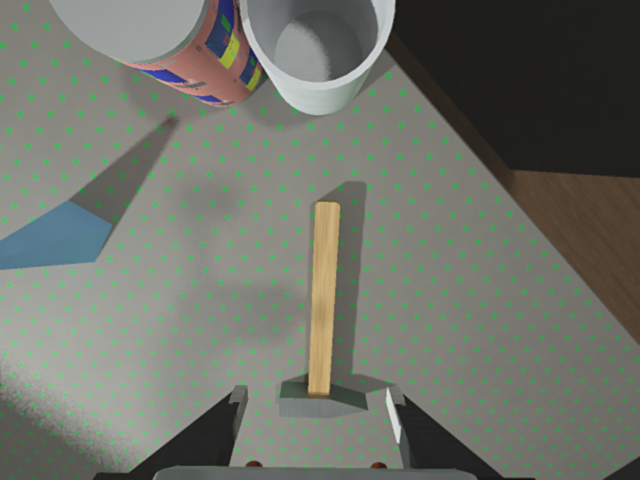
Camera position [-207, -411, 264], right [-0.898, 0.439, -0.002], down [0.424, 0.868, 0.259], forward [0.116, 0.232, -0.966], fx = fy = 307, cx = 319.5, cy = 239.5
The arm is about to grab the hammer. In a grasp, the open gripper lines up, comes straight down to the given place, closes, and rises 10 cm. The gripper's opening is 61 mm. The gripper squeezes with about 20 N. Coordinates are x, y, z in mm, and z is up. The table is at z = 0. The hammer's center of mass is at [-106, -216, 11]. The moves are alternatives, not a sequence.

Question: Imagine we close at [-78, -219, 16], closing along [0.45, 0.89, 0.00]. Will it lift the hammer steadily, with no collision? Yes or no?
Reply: Yes

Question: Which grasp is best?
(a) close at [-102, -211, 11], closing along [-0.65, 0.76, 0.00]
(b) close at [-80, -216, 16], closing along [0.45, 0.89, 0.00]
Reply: (b)
